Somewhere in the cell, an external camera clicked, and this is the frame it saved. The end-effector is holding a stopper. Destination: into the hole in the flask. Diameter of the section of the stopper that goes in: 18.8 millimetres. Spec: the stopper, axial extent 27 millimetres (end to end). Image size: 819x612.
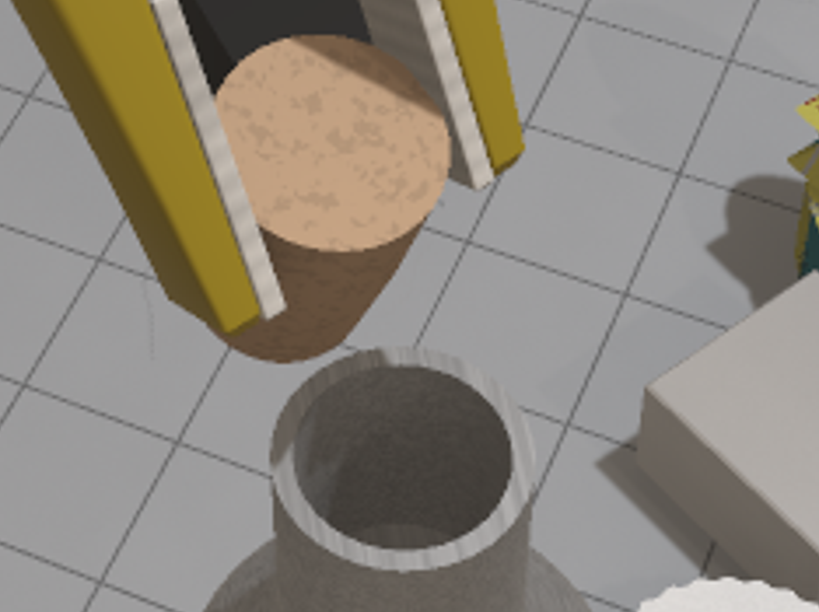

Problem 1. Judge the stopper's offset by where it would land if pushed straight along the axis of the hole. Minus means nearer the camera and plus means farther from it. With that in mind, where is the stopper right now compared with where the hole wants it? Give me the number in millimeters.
+13.9 mm

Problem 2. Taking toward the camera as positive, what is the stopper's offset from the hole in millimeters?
-13.9 mm

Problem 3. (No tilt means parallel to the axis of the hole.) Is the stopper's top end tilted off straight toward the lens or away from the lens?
Toward the lens, 11 degrees.

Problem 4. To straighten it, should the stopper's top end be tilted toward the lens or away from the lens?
Away from the lens, 11 degrees.

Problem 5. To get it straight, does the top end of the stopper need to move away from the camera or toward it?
Away

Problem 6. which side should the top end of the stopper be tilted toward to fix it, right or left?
left

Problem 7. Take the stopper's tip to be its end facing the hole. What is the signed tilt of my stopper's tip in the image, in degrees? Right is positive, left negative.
-11°

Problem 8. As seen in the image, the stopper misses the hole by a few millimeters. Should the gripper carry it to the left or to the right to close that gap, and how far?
To the right, 10.8 mm

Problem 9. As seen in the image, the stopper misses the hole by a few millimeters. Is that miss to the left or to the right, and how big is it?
To the left, 10.8 mm

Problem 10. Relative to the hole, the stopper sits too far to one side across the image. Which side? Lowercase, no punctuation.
left
